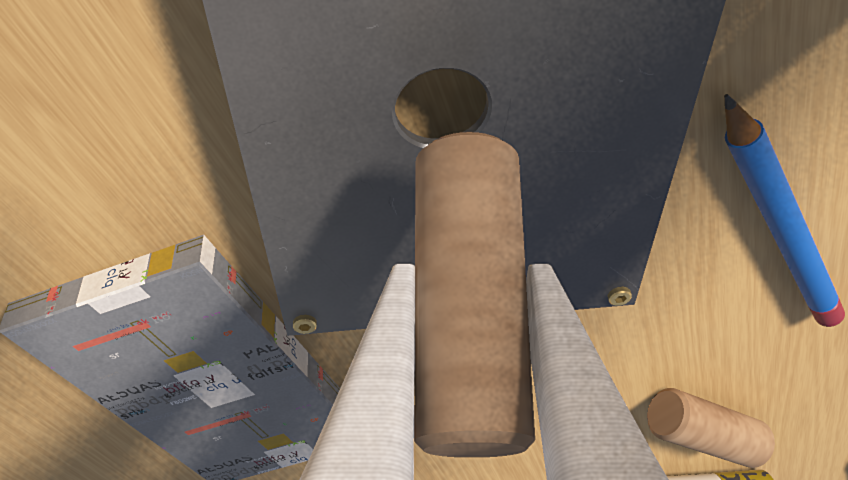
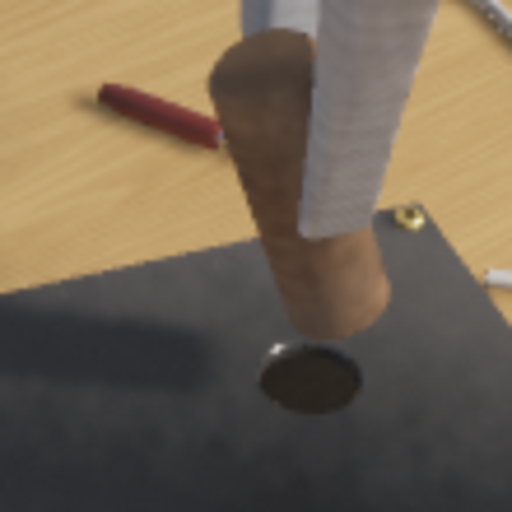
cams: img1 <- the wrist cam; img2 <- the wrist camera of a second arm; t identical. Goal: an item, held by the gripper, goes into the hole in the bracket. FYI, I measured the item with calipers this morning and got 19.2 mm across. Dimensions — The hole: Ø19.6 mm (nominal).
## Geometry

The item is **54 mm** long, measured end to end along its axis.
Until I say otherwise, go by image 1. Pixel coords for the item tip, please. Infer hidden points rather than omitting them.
(466, 155)
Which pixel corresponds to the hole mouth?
(442, 110)
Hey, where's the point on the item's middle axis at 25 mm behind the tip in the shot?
(470, 280)
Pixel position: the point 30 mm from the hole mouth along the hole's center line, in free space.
(461, 211)
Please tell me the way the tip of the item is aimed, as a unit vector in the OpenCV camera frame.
[0.00, -0.91, 0.41]
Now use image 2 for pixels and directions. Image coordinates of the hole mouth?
(309, 376)
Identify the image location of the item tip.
(340, 307)
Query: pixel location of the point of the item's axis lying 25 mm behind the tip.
(306, 202)
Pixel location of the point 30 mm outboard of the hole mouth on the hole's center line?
(326, 251)
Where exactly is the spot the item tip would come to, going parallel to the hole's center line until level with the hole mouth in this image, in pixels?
(329, 381)
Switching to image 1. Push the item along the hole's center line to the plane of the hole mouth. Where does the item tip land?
(454, 97)
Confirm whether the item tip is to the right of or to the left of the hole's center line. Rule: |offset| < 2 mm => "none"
Right
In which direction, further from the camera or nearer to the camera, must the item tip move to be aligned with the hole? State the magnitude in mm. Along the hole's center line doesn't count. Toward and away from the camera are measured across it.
3 mm further
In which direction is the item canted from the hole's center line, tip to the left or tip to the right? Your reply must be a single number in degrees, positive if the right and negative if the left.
9
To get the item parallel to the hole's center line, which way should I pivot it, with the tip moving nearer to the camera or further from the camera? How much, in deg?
18° further
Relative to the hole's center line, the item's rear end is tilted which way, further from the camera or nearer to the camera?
Further
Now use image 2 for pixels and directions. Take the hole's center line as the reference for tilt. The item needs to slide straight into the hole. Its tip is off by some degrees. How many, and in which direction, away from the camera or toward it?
5 degrees, away from the camera.
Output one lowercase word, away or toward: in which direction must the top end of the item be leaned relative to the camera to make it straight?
away
